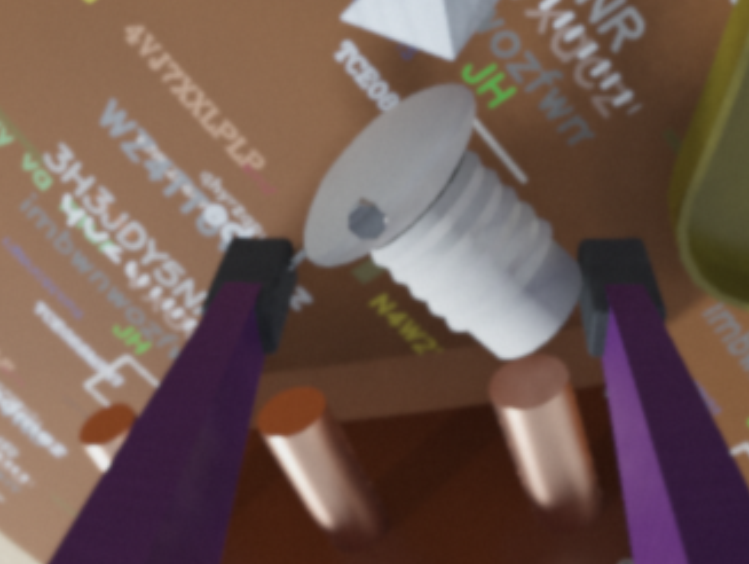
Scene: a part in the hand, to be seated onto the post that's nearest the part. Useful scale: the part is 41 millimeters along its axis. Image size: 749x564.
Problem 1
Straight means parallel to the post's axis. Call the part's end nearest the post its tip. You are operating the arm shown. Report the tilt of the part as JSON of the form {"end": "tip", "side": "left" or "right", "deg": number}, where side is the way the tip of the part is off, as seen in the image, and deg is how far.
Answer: {"end": "tip", "side": "right", "deg": 28}
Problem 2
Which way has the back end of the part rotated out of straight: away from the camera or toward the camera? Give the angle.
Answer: Away from the camera, 9°
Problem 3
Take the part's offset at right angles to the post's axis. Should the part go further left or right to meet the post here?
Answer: left
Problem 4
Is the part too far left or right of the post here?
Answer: right
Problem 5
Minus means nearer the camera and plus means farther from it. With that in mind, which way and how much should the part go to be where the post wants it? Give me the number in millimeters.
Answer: +11 mm
